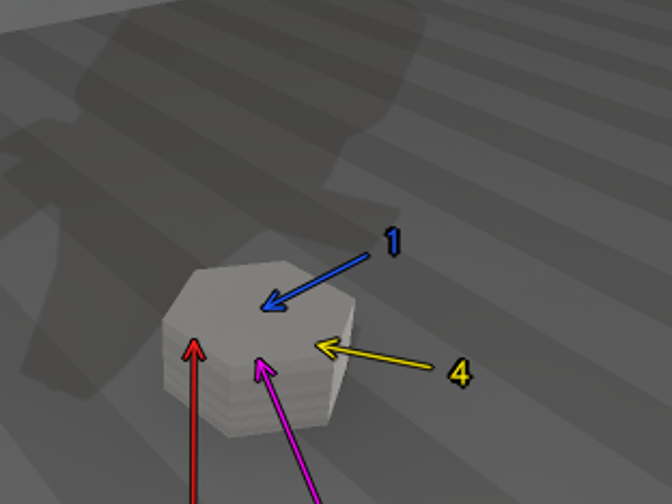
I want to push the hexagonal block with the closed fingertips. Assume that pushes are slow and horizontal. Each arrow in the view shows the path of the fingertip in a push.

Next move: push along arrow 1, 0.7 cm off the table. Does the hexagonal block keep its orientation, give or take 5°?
No
